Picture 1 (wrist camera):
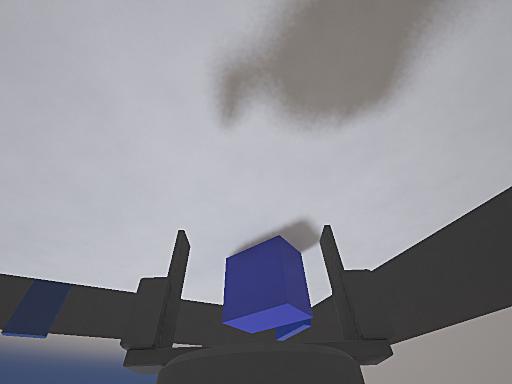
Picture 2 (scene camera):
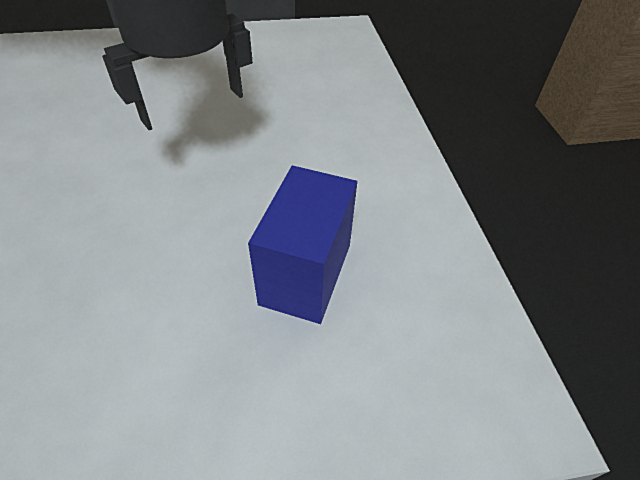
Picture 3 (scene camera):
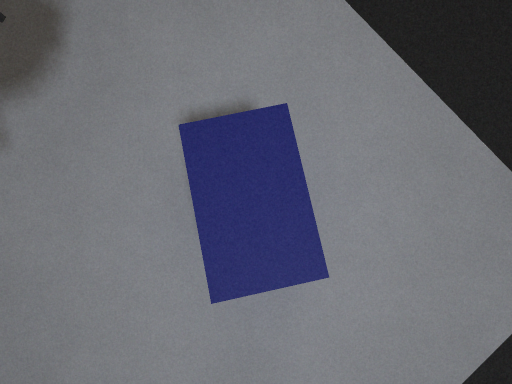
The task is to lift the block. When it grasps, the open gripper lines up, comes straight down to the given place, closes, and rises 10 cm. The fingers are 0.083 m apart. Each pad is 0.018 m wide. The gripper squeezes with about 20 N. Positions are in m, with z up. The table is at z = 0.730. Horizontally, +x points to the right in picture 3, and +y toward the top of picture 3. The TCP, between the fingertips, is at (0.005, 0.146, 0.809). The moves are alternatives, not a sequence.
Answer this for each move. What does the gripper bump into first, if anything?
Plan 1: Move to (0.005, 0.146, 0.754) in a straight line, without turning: Nothing
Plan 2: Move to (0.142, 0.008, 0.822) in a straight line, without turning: Nothing
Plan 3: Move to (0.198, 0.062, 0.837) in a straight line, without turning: Nothing
